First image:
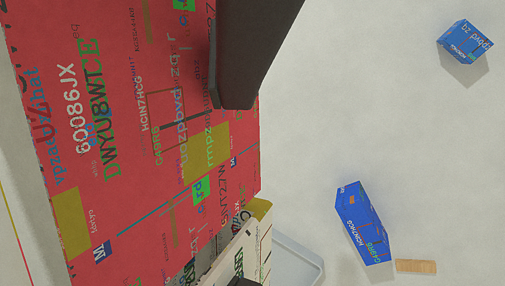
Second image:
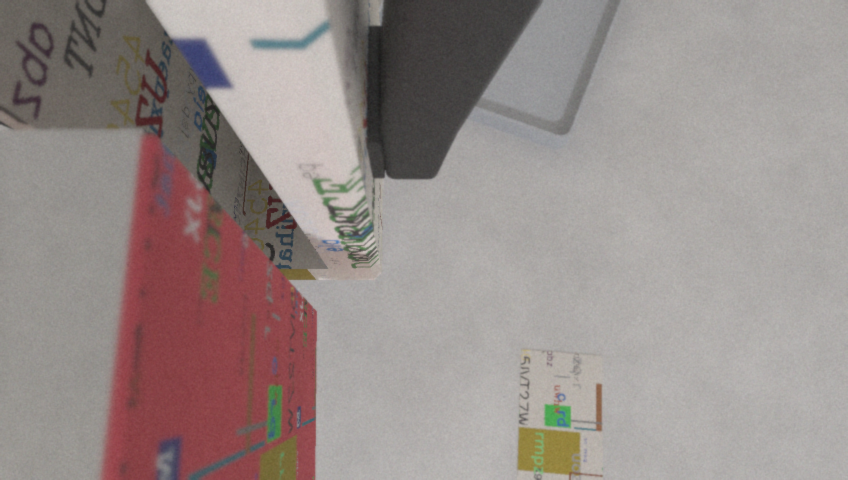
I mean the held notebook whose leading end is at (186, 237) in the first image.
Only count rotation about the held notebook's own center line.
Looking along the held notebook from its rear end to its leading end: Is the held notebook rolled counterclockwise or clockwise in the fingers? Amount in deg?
28 degrees clockwise
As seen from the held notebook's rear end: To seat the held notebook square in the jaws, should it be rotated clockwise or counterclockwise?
counterclockwise
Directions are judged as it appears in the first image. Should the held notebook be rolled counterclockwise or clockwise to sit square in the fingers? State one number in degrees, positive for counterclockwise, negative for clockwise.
+28
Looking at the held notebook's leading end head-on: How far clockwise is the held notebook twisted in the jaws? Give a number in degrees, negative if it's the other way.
-28
